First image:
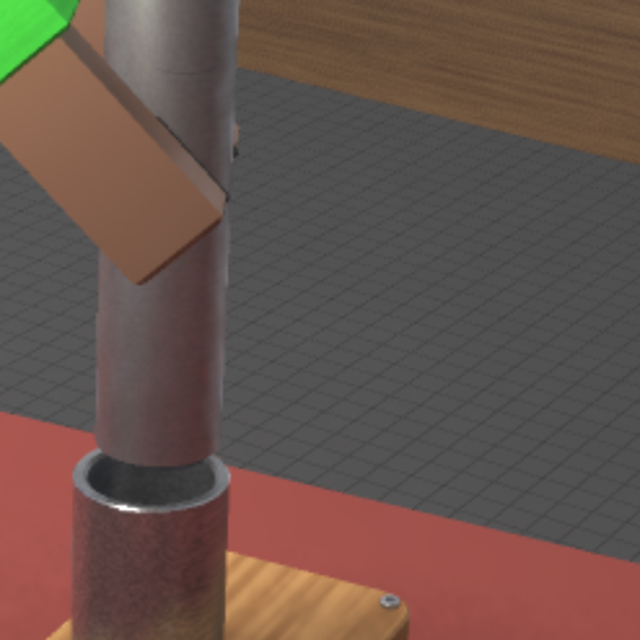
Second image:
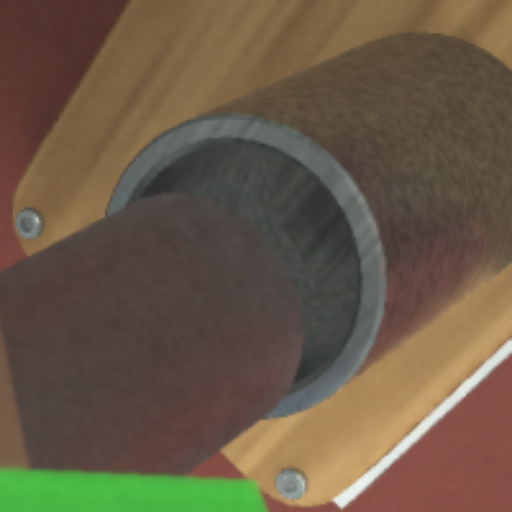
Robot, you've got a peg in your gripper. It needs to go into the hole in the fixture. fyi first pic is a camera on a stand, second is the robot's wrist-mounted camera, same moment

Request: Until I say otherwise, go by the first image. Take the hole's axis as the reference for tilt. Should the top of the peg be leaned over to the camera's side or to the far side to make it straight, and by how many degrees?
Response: To the camera's side, 2 degrees.
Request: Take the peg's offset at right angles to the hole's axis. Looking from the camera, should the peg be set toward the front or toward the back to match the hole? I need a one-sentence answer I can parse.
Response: It should be set toward the front.
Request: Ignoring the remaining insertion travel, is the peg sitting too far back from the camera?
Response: Yes.
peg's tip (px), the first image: (157, 449)
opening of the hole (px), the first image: (151, 473)
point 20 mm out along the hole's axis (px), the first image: (153, 383)
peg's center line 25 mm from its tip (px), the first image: (161, 334)
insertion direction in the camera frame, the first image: [-0.06, 0.92, 0.39]
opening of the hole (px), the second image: (231, 274)
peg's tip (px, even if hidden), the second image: (196, 311)
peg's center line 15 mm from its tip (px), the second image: (112, 363)
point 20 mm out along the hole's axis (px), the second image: (122, 336)
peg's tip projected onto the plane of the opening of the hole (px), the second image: (216, 299)
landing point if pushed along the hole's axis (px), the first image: (157, 466)
